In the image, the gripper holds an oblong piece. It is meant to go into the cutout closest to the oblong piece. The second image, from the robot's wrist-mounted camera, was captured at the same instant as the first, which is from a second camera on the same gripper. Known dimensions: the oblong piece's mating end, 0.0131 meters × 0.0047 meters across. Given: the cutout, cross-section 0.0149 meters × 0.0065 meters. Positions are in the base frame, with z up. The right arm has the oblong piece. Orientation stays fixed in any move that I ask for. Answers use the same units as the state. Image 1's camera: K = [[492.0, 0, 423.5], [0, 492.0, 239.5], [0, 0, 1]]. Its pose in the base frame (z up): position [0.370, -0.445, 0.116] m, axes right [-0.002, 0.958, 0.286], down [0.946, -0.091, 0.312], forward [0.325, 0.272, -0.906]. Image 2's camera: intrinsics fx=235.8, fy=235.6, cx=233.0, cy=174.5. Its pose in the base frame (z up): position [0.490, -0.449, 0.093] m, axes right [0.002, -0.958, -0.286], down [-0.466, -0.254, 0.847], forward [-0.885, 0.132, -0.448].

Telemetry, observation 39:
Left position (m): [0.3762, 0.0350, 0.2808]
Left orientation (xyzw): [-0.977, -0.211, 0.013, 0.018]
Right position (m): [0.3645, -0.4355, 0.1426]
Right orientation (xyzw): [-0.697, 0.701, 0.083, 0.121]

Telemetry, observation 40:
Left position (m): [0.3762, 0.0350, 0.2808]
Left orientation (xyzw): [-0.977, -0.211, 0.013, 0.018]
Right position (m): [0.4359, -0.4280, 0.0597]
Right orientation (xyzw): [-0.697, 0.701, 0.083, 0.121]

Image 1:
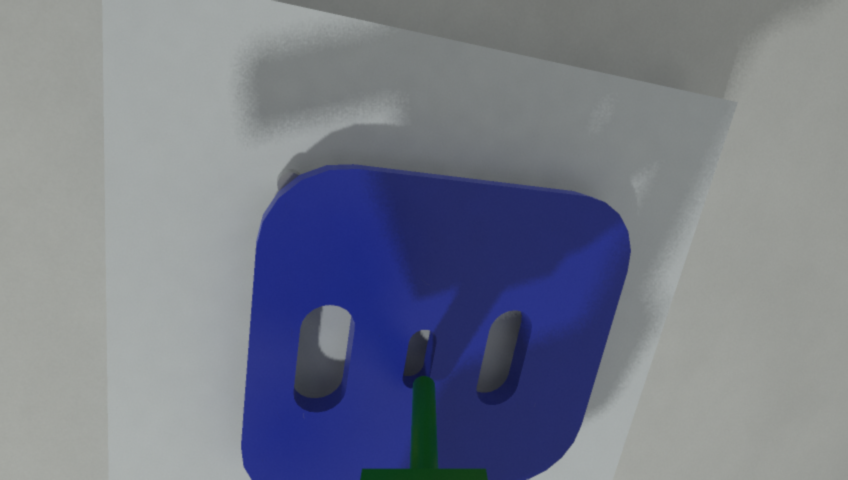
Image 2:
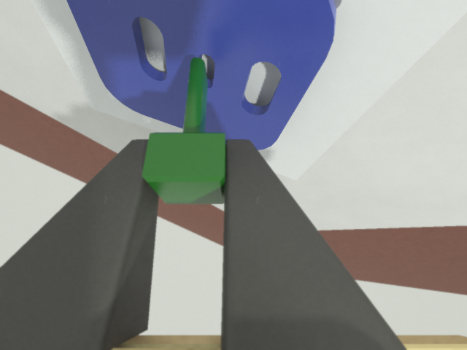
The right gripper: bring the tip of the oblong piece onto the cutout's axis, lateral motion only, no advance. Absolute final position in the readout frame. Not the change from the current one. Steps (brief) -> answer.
Now at [0.4359, -0.4280, 0.0597]
Move by [-0.0055, 0.0012, 0.0000]
x: 0.4359 - 0.0055 = 0.4304
y: -0.4280 + 0.0012 = -0.4268
z: 0.0597 + 0.0000 = 0.0597
So: [0.4304, -0.4268, 0.0597]
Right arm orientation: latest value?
[-0.697, 0.701, 0.083, 0.121]
